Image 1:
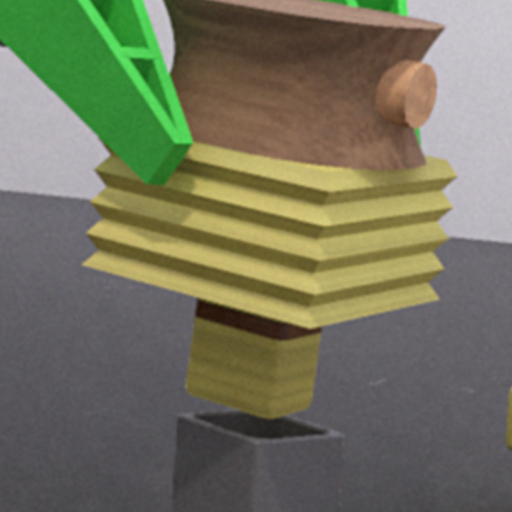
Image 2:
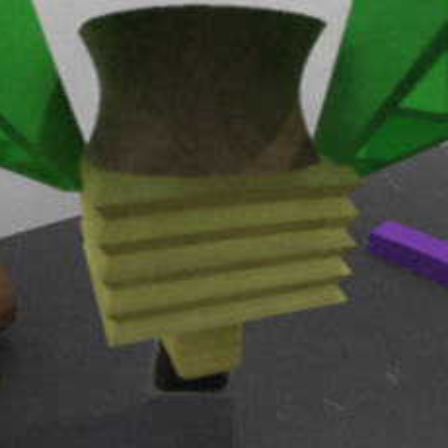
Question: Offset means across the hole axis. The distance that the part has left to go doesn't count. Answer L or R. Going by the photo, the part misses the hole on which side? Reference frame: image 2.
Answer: R
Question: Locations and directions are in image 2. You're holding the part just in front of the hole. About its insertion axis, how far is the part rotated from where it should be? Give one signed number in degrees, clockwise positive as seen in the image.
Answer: -20°
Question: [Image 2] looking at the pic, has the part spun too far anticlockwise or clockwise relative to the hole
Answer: anticlockwise
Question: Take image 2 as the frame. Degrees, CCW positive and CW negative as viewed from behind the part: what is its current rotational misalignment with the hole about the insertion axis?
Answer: 20°
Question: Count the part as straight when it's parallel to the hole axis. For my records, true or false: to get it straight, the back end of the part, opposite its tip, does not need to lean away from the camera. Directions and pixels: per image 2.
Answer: True
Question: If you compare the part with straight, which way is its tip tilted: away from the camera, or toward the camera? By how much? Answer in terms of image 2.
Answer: Toward the camera, 6 degrees
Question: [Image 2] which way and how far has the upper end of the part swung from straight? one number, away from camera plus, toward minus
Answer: +6°
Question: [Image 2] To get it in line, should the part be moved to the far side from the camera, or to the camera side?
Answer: To the far side from the camera, 2.2 mm.
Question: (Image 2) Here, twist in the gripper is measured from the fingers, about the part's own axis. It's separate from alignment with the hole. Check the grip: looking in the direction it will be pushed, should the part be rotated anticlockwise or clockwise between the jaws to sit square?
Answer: It should be rotated clockwise between the jaws.
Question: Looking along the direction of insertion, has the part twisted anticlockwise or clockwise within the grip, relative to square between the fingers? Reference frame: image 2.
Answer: anticlockwise
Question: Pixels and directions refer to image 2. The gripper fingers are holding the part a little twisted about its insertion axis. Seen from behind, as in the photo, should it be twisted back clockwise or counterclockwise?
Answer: Clockwise
